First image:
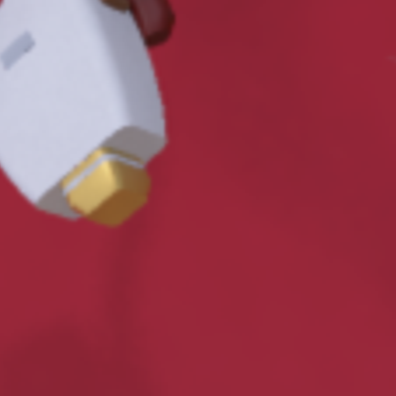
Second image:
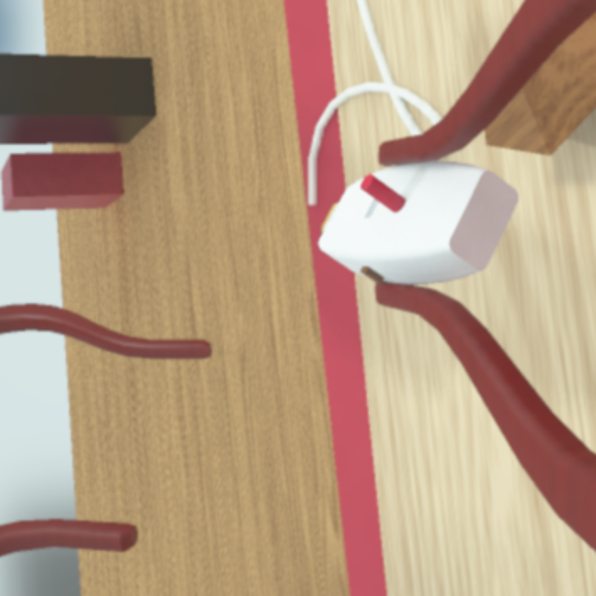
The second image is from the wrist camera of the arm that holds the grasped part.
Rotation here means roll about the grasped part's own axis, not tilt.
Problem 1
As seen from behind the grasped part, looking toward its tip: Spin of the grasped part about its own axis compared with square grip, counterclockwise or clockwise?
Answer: Clockwise
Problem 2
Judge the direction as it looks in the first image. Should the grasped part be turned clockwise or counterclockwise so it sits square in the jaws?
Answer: Clockwise
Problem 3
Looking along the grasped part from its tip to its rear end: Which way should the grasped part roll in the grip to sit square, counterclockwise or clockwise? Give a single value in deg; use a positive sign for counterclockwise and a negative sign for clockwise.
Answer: -30
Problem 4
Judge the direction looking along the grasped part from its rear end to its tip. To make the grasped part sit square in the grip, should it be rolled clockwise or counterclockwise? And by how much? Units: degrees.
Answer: Counterclockwise, 30 degrees
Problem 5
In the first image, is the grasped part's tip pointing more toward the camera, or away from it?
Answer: Toward
